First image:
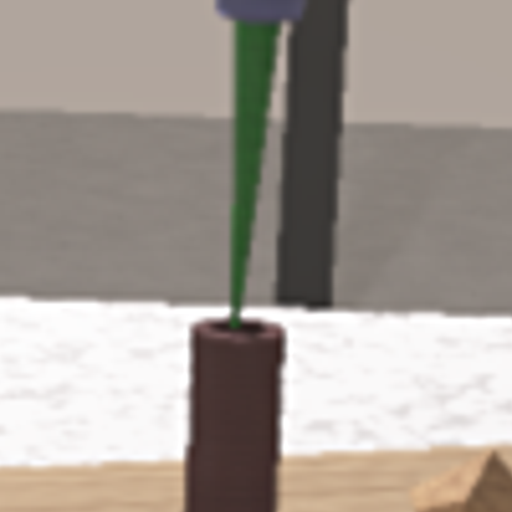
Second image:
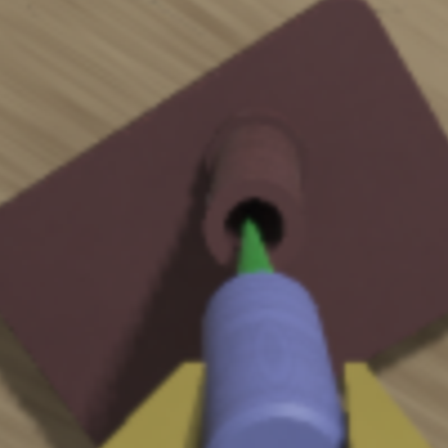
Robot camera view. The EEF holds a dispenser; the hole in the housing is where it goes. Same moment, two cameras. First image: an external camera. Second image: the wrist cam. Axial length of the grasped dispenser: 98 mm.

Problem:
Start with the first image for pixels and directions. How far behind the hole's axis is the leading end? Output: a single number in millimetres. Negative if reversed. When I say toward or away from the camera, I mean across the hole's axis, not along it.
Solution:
-1

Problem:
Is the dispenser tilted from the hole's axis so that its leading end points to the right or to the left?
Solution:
Left

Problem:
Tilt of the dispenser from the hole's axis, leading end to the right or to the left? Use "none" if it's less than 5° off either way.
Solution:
none

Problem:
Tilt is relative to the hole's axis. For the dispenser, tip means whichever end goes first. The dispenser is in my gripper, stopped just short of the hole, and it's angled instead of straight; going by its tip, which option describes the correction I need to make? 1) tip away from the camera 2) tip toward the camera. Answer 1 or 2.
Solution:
1

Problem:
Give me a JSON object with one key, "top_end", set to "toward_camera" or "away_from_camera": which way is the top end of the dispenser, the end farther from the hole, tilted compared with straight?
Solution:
{"top_end": "away_from_camera"}
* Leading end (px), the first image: (235, 327)
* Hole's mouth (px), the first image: (239, 327)
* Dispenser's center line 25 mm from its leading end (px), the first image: (246, 179)
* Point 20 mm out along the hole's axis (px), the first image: (244, 210)
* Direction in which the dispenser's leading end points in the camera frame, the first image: [-0.06, 0.93, 0.37]
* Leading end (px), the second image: (249, 227)
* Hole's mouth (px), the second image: (254, 227)
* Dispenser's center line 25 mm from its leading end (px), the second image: (254, 268)
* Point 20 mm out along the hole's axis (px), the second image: (253, 260)
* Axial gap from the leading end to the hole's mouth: 0 mm
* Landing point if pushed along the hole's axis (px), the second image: (249, 226)
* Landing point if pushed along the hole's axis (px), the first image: (235, 328)
